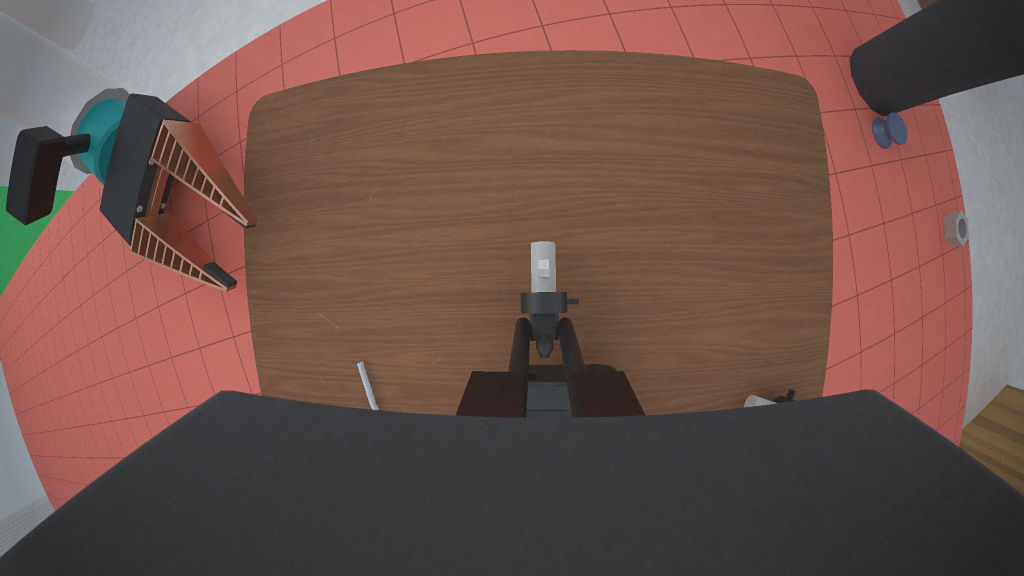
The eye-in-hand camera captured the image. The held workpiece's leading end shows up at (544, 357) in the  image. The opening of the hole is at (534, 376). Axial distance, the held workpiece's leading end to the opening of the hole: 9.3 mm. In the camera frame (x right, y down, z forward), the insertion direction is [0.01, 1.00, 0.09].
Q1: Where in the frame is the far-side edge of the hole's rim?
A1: (534, 373)

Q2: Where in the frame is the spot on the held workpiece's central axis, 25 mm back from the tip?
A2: (544, 304)

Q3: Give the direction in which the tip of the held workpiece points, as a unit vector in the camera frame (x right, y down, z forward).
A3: [0.01, 1.00, -0.04]

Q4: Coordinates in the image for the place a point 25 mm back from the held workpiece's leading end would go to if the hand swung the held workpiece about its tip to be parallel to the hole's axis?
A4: (544, 305)

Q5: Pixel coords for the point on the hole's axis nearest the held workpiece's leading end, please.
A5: (534, 358)

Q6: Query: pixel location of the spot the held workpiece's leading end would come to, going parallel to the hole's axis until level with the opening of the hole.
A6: (544, 376)

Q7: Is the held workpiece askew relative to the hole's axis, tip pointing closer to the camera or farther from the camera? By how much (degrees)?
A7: 7° closer
